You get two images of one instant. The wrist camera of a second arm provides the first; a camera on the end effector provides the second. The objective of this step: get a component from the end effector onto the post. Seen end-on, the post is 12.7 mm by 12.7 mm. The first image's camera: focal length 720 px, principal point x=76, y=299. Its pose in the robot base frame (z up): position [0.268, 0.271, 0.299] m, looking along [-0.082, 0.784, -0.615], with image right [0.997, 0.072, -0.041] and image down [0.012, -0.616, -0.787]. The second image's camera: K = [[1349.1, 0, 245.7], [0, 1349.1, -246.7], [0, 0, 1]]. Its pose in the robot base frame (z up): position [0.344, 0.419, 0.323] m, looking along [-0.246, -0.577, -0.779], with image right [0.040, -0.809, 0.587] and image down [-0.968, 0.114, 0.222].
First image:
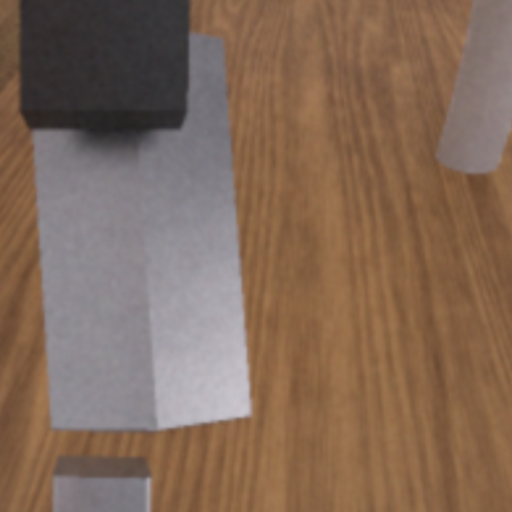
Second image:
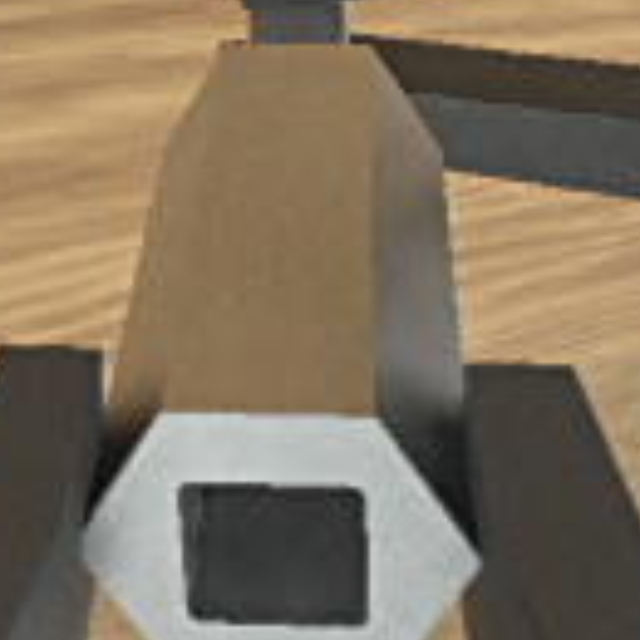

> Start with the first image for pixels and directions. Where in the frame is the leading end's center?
x=146, y=417
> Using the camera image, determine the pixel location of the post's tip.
x=101, y=466
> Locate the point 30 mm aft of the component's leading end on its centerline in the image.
x=130, y=196
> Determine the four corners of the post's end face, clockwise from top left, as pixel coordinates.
x=58, y=455, x=146, y=457, x=152, y=478, x=51, y=476
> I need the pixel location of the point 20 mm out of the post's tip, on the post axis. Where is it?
x=103, y=318
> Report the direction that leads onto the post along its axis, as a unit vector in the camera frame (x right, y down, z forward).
[-0.01, 1.00, 0.00]
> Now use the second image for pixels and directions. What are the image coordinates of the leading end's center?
x=301, y=147
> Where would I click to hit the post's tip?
x=295, y=162
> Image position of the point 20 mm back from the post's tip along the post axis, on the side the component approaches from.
x=294, y=275
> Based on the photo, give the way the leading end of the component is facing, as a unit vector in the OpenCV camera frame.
[0.08, -0.32, 0.94]
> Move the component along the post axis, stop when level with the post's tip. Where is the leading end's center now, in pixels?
x=301, y=114
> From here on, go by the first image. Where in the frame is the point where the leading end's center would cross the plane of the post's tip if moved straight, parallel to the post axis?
x=145, y=468
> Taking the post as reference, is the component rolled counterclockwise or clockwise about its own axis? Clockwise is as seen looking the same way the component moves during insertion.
counterclockwise
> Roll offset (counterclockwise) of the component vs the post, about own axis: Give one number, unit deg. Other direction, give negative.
2.1
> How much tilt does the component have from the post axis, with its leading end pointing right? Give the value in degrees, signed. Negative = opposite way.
4.6
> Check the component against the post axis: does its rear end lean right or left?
left
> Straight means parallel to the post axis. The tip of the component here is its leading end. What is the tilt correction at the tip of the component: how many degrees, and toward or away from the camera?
2.1° away from the camera
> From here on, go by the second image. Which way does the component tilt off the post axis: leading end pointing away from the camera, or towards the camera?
towards
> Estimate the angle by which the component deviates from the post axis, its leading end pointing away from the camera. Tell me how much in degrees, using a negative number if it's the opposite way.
-4.5
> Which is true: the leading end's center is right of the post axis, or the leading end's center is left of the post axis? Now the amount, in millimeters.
right, 0.6 mm
